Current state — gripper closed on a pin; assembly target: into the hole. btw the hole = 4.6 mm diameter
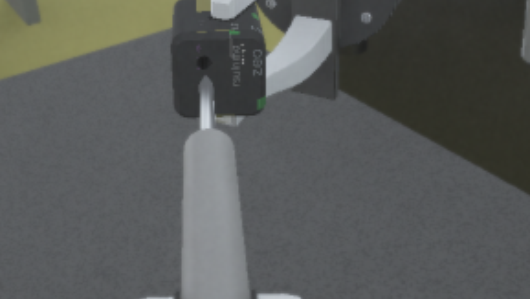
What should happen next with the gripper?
It's lined up and straight, so slide it straight in.

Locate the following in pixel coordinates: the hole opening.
[204, 62]

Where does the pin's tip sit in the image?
[205, 76]

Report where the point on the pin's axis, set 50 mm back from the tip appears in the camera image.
[210, 178]

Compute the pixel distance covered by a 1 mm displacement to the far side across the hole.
2.9

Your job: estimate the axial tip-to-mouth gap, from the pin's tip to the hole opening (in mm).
8.5 mm

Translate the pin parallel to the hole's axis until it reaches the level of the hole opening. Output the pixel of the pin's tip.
[205, 63]

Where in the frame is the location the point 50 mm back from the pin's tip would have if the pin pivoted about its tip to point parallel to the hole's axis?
[210, 178]
